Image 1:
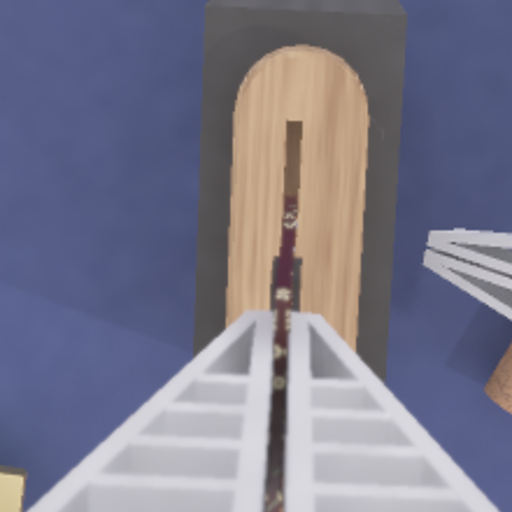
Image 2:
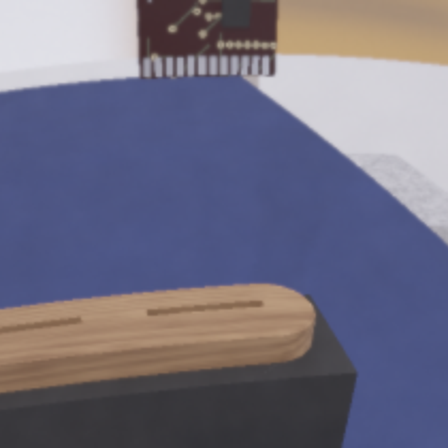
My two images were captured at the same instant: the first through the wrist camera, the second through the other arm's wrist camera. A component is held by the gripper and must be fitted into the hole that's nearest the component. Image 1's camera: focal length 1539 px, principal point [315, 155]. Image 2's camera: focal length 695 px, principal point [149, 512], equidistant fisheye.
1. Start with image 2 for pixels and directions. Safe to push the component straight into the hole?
Yes. It's lined up and straight, so slide it straight in.

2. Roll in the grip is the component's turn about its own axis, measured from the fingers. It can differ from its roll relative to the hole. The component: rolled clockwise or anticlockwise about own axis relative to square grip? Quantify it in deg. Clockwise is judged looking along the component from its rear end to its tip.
0°
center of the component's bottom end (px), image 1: [287, 290]
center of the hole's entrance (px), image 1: [291, 199]
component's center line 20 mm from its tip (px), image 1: [283, 336]
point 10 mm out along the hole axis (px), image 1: [290, 213]
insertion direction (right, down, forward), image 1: [0.00, -0.19, 0.98]
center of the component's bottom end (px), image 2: [208, 75]
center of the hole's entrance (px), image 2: [206, 307]
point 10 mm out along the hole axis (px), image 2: [206, 268]
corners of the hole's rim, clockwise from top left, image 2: [145, 309], [262, 300], [265, 306], [147, 316]
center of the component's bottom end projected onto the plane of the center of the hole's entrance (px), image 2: [204, 307]
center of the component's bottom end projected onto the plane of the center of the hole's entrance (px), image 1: [291, 201]
